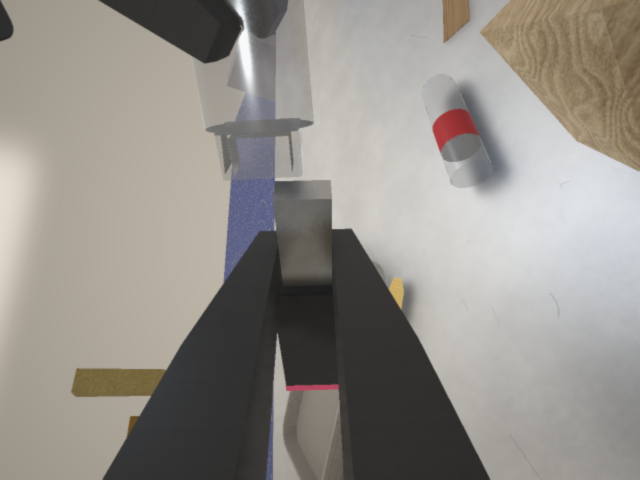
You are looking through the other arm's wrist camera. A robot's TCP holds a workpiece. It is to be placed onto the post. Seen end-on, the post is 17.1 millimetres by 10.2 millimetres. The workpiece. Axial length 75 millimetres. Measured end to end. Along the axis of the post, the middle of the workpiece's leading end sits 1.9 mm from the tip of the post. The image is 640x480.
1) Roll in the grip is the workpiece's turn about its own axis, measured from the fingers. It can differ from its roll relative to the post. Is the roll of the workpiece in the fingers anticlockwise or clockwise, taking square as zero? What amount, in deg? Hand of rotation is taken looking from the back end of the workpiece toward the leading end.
anticlockwise, 24.5°
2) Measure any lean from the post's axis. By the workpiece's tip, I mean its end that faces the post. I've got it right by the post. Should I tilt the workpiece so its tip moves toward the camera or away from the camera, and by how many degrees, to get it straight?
Tip away from the camera, 10.7°
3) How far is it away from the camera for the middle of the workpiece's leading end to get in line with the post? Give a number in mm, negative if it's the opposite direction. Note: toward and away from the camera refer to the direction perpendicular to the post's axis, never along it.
-10.3
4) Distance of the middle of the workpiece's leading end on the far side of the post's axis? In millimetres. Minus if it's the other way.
10.3
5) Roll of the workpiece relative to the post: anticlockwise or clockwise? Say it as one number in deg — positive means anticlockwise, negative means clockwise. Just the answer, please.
0.2
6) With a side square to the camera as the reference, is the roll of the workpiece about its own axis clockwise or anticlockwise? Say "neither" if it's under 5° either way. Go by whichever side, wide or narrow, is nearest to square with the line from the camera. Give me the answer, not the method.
clockwise
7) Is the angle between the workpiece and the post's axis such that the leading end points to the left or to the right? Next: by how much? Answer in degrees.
right, 0.5°
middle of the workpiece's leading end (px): [265, 169]
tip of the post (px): [302, 189]
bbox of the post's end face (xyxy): [272, 179, 332, 200]
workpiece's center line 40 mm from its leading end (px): [245, 20]
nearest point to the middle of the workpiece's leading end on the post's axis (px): [302, 184]
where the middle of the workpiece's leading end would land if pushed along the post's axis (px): [265, 174]
